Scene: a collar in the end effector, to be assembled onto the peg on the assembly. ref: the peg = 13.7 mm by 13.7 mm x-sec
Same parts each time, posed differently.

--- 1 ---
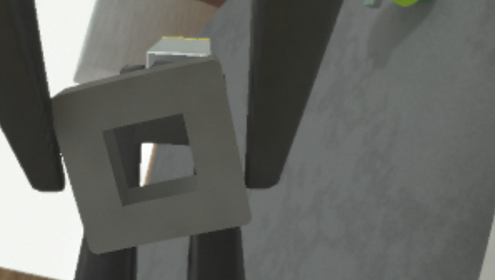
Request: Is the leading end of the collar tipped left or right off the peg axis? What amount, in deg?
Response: Left, 0.3°

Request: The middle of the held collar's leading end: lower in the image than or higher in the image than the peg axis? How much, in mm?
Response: Lower, 2.5 mm

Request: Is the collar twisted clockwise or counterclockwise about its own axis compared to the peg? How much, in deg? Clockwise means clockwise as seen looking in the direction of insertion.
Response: Counterclockwise, 15.7°

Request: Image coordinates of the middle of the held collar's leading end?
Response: [155, 146]

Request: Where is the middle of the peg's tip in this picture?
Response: [166, 114]

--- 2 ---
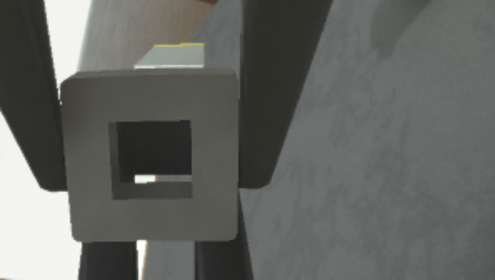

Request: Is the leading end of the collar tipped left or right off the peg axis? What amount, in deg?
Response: 0.0°

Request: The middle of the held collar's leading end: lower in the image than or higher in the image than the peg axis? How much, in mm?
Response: 0.0 mm

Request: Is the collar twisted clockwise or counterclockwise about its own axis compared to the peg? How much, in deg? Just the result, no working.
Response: 0.0°

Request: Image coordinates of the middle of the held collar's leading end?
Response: [155, 146]

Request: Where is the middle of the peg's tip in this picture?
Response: [156, 142]

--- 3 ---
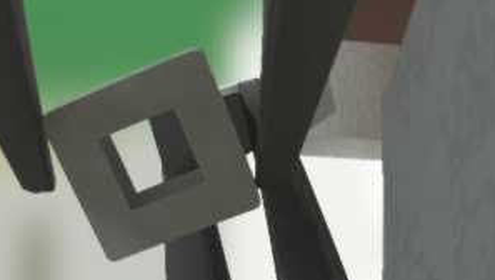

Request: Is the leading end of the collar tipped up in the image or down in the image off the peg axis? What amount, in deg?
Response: Up, 10.7°

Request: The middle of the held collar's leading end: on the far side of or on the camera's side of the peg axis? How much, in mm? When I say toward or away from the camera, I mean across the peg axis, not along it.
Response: Far side, 3.8 mm

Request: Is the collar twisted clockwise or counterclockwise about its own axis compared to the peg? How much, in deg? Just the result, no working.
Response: Counterclockwise, 4.7°

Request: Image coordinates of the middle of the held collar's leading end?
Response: [156, 146]

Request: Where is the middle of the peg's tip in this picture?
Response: [187, 140]

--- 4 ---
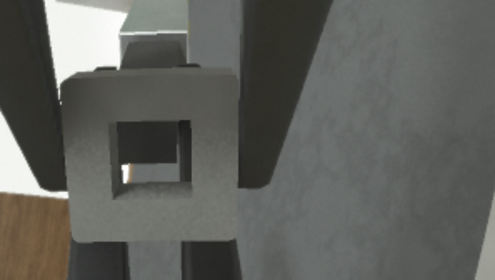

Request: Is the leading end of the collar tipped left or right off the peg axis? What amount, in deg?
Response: Right, 2.7°

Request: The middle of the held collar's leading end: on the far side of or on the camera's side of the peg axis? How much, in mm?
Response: Camera's side, 0.6 mm

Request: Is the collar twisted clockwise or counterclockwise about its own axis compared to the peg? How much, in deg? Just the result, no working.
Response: 0.0°

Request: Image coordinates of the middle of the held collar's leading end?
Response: [155, 146]

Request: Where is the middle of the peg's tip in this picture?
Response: [142, 133]

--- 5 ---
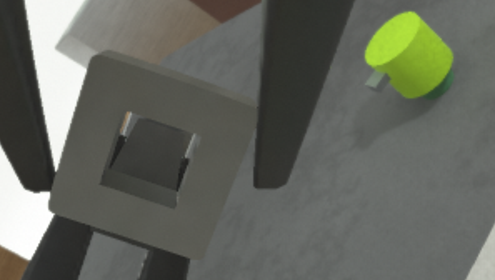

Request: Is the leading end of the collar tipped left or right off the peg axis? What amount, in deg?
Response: Right, 0.6°

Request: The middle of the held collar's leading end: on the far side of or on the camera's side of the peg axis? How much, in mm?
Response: Camera's side, 14.5 mm

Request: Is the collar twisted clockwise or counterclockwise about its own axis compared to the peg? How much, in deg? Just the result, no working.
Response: Counterclockwise, 1.0°

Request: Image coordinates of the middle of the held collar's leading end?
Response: [154, 146]

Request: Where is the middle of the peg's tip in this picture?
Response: [132, 211]

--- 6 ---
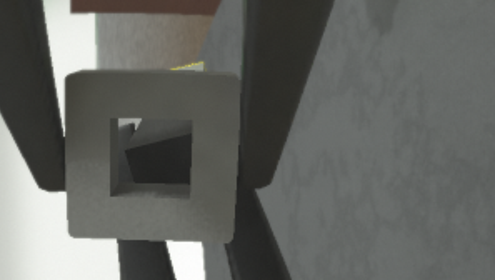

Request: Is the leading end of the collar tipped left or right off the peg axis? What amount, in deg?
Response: Right, 0.4°

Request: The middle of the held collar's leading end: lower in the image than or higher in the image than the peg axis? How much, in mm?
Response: Higher, 6.3 mm

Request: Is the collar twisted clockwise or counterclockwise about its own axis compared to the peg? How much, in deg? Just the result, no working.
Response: Clockwise, 15.9°

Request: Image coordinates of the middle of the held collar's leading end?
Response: [155, 147]

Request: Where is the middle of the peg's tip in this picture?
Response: [166, 173]

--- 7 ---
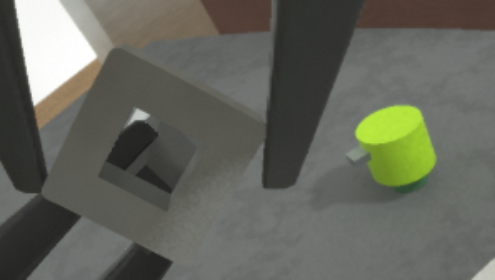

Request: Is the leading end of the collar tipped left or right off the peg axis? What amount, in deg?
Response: 0.0°

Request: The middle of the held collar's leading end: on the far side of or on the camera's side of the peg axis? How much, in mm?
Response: Camera's side, 13.6 mm

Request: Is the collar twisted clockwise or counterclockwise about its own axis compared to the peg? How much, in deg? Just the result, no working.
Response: Counterclockwise, 16.1°

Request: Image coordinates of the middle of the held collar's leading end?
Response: [155, 146]

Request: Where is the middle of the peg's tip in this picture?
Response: [147, 211]

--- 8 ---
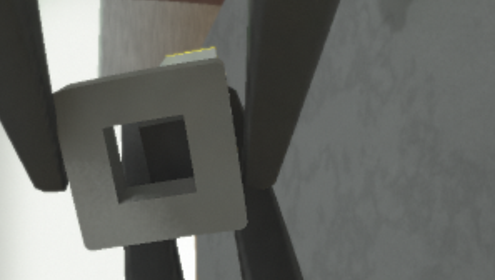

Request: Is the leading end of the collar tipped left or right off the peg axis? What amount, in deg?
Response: Right, 0.8°

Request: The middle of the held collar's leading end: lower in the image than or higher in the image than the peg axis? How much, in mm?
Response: Higher, 1.7 mm

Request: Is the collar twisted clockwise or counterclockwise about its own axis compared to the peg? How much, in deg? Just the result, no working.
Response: Clockwise, 1.6°

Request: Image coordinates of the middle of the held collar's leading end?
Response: [155, 146]

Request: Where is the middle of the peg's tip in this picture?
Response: [180, 154]
